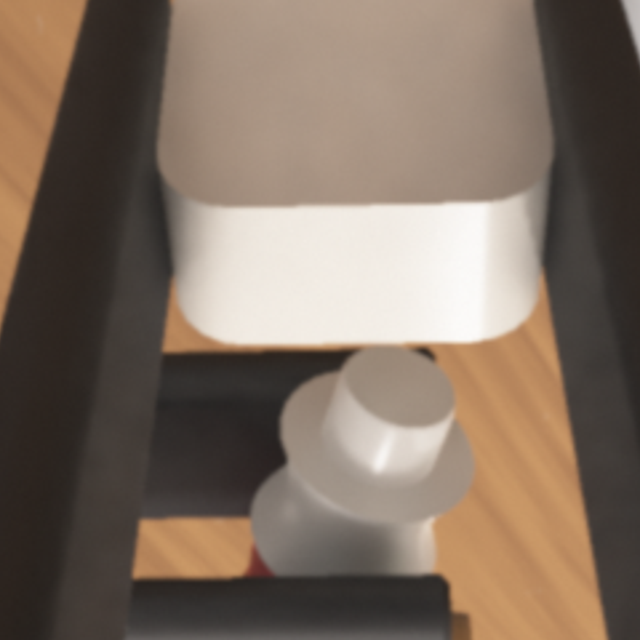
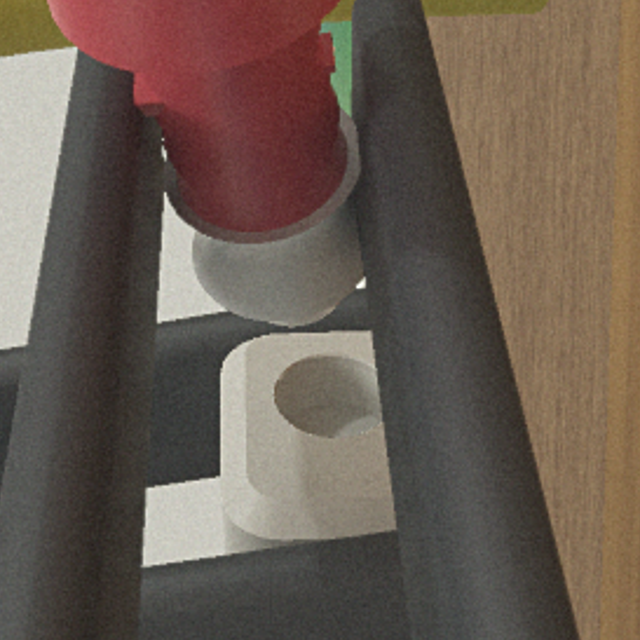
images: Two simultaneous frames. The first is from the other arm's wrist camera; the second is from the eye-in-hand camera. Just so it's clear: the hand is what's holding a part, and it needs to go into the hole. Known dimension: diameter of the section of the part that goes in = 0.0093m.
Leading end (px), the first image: [400, 385]
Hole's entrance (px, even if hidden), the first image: [383, 248]
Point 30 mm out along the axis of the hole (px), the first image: [383, 478]
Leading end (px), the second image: [295, 283]
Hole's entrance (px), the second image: [333, 394]
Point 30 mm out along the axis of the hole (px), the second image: [334, 122]
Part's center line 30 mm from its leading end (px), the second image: [231, 53]
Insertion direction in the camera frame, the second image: [0.05, 0.83, 0.55]
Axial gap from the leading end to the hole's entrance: 12.3 mm
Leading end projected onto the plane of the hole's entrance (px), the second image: [297, 385]
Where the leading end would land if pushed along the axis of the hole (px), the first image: [401, 282]
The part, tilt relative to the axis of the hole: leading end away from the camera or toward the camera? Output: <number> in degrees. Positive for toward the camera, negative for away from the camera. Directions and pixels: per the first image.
-9.8
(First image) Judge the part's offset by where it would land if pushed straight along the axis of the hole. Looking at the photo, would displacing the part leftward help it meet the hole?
Yes
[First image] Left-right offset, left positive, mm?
-1.3 mm
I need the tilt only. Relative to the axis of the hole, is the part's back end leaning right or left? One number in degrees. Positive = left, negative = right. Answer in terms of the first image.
15.4
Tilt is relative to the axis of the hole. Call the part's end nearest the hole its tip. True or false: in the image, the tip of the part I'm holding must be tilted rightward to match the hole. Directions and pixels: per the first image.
False
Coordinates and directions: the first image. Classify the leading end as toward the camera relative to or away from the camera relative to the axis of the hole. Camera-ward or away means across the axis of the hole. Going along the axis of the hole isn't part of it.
Toward
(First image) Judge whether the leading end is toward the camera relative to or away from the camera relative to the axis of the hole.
Toward
